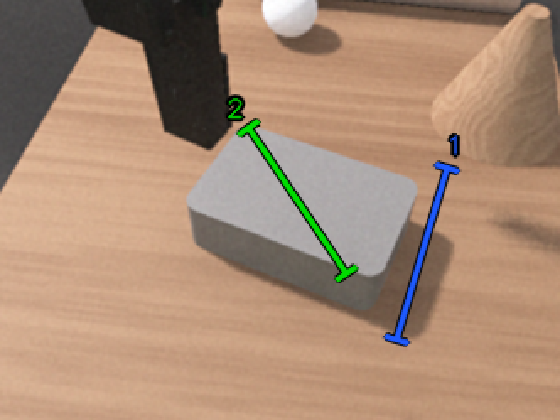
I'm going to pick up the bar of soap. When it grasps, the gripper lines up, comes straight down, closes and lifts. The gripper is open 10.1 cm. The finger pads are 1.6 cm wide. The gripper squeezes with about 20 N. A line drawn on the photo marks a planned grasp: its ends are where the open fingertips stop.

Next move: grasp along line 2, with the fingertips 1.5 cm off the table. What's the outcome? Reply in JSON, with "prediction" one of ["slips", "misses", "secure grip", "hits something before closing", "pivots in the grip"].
{"prediction": "hits something before closing"}
